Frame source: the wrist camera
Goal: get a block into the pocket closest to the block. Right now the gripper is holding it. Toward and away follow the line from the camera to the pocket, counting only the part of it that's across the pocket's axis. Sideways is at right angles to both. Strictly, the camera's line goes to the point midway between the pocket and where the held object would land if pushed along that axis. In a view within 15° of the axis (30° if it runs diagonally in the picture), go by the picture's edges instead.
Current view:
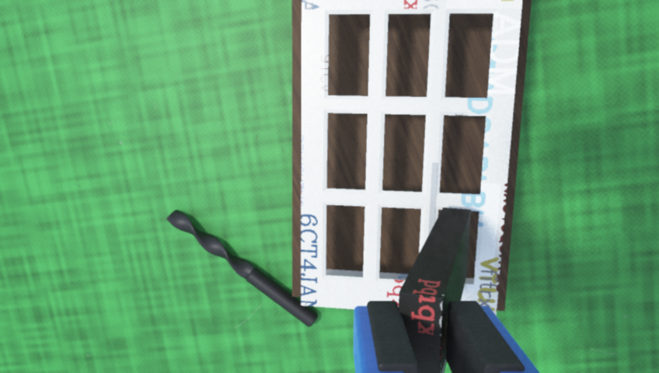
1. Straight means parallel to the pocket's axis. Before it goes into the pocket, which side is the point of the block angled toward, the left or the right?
It's angled toward the right.

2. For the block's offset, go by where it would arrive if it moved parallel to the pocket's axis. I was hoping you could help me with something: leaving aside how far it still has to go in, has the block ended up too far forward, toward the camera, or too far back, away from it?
forward
